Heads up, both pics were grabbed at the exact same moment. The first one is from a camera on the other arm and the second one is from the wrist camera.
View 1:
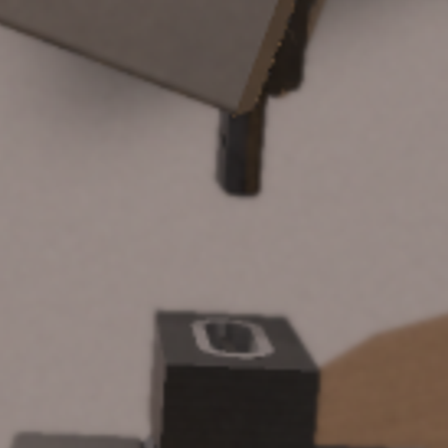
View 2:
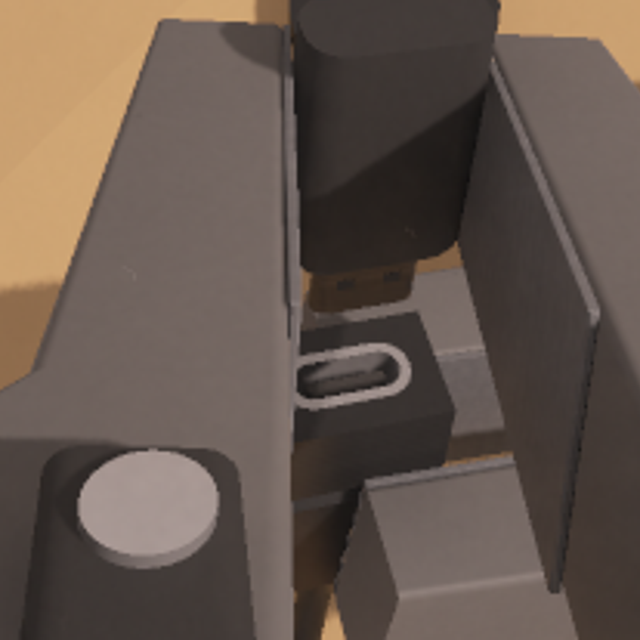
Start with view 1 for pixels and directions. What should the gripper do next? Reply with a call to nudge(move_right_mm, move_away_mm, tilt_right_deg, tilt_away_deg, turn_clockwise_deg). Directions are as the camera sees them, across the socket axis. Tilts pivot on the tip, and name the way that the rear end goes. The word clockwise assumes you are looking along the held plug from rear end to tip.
nudge(0.3, 0.0, 0, 0, 0)
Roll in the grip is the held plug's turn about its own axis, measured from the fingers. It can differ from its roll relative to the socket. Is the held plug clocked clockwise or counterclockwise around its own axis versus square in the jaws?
counterclockwise
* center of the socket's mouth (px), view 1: (231, 337)
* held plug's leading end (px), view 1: (236, 189)
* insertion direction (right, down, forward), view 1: [-0.06, 0.98, 0.16]
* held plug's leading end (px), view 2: (360, 296)
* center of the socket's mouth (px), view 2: (346, 375)
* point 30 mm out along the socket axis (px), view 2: (386, 102)
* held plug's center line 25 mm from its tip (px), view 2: (394, 48)
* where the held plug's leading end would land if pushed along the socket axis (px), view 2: (348, 379)
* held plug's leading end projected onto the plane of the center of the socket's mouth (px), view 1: (226, 337)
